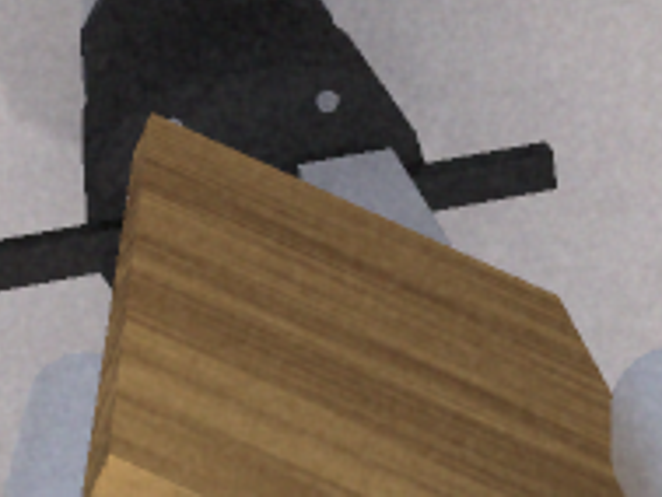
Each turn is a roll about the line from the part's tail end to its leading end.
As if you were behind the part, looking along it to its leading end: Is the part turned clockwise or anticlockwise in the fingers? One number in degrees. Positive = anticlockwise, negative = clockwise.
-25

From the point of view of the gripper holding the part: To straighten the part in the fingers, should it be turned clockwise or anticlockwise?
anticlockwise
